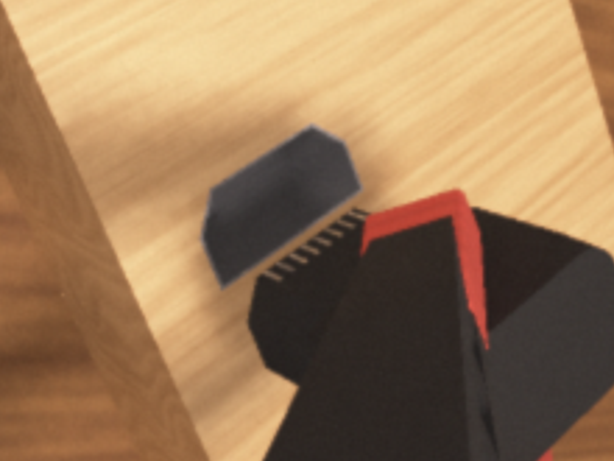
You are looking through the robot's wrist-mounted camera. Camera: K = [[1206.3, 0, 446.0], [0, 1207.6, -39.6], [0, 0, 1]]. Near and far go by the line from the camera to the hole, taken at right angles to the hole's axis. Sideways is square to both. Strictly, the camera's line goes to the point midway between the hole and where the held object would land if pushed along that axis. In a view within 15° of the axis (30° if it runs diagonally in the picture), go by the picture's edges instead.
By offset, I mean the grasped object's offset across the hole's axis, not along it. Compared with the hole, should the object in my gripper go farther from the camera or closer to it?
It should go closer to the camera.
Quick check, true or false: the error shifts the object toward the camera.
False
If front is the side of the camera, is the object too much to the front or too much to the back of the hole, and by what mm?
Too much to the back, 4.9 mm.
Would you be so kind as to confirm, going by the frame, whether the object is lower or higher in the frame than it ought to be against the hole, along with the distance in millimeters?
Lower, 7.0 mm
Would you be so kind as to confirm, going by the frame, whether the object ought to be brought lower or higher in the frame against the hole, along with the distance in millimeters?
Higher, 7.0 mm
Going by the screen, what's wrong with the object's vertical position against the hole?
It's low
